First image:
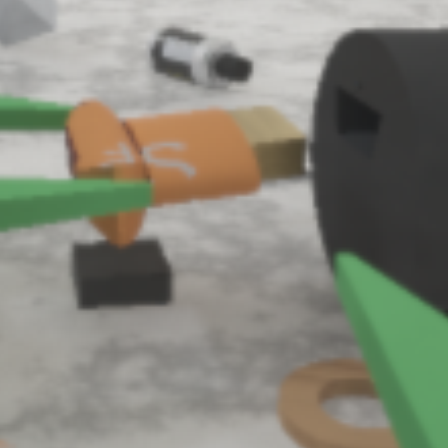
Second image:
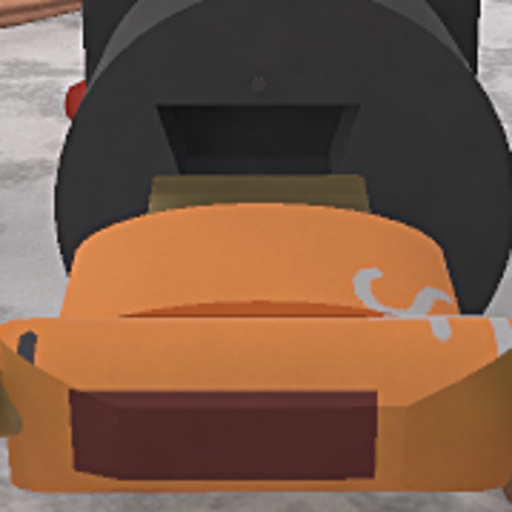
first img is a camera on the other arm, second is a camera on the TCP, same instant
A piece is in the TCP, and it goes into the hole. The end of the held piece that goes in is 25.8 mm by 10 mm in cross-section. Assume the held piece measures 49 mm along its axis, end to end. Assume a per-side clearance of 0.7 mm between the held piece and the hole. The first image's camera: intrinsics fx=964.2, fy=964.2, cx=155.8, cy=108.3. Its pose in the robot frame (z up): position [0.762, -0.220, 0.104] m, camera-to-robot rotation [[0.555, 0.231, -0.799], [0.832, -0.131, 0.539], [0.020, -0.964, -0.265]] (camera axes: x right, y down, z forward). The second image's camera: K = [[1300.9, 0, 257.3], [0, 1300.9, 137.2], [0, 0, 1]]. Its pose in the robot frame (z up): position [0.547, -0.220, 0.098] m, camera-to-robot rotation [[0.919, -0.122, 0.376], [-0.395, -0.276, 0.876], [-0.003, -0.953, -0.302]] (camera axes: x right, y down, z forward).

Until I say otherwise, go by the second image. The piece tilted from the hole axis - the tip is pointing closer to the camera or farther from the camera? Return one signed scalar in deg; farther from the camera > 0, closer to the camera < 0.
-5

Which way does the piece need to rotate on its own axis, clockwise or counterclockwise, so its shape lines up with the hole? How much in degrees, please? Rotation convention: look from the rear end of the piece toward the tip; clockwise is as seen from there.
0 deg

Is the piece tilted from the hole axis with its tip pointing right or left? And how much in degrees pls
0 deg

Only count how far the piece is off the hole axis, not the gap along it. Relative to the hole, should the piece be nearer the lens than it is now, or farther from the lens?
Nearer

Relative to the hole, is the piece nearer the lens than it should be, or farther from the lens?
Farther
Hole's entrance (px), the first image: (355, 122)
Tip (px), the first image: (290, 140)
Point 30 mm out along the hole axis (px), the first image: (226, 127)
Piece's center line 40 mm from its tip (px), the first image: (114, 163)
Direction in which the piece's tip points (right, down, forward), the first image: [0.98, -0.12, 0.16]
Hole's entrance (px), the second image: (258, 144)
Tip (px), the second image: (258, 209)
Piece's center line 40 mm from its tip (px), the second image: (260, 390)
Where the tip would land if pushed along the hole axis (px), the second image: (258, 170)
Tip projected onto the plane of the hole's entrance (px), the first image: (354, 138)
